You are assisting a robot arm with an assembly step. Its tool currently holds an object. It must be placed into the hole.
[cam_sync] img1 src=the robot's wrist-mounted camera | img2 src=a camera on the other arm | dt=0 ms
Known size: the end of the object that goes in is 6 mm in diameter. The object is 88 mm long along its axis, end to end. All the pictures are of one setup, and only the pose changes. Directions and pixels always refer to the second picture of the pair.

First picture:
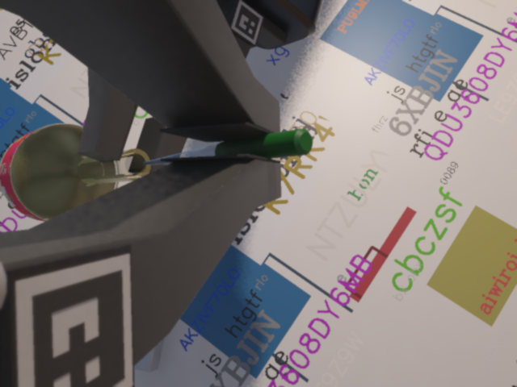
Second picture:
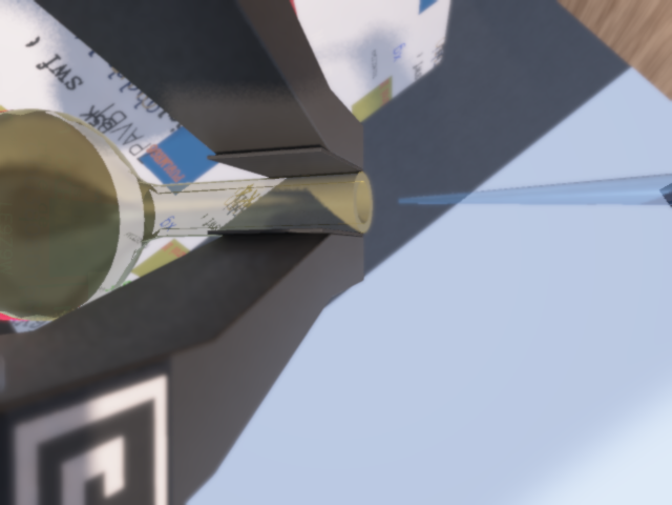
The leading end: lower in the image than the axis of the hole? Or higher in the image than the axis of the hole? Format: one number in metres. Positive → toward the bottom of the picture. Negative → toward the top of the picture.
0.0000
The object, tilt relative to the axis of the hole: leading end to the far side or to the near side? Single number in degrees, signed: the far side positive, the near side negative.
0.0
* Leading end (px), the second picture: (399, 200)
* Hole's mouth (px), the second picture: (363, 202)
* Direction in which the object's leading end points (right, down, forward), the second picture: [-0.93, 0.01, 0.37]
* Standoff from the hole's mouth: 0.0080 m

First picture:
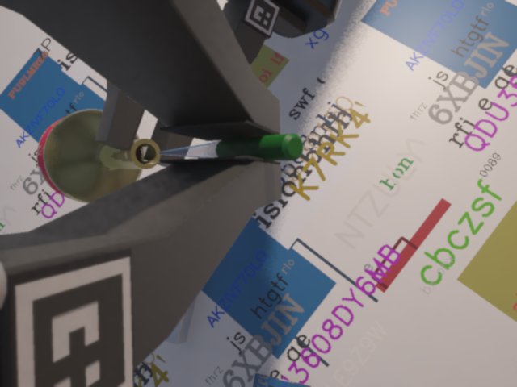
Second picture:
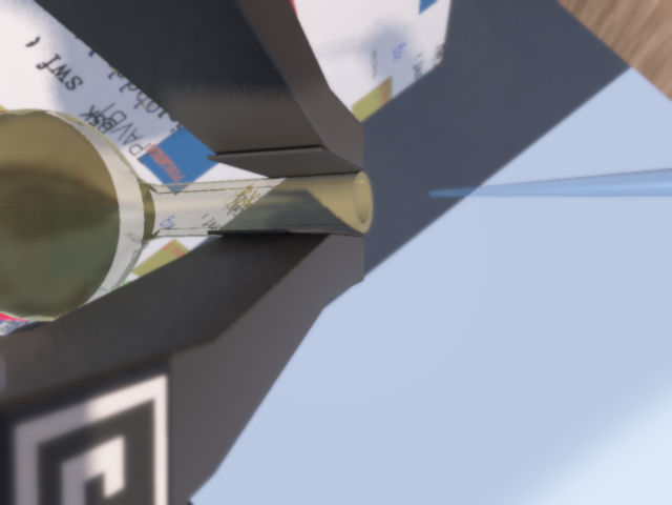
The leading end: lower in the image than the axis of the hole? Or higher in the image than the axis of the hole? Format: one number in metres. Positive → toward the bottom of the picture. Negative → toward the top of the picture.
-0.0012
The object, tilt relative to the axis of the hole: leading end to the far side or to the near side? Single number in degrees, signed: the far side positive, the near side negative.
-0.4
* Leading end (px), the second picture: (429, 194)
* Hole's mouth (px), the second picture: (363, 202)
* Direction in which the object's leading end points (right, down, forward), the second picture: [-0.93, 0.01, 0.36]
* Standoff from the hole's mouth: 0.0147 m
